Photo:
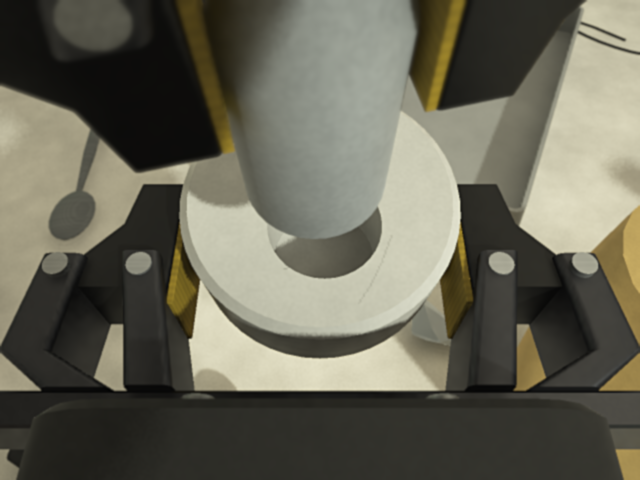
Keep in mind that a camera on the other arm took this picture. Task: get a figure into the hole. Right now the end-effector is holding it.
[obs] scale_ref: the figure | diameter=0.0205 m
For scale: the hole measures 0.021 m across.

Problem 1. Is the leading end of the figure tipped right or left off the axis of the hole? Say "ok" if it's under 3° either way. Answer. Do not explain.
ok

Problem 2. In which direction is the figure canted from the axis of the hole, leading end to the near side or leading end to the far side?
Near side

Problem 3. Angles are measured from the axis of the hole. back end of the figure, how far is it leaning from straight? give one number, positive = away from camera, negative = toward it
+2°

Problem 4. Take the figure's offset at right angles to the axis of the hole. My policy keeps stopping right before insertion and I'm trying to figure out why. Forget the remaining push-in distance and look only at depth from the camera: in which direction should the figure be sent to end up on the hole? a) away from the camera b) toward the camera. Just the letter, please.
a

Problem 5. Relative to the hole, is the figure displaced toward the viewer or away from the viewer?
Toward the viewer

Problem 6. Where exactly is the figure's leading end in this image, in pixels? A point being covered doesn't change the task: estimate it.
(315, 177)

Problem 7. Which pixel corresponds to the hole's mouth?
(324, 224)

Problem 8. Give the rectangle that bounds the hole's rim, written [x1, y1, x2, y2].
[267, 174, 381, 278]

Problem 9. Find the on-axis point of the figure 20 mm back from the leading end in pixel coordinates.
(312, 82)

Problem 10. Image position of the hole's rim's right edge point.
(382, 224)

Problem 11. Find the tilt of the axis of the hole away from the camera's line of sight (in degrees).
25°

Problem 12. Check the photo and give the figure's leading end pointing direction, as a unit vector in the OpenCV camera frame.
[0.01, 0.42, 0.91]

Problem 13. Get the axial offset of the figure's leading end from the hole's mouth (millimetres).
20 mm

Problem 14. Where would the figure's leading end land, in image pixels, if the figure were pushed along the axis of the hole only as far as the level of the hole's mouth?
(316, 231)

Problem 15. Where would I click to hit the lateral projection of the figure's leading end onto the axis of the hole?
(325, 168)
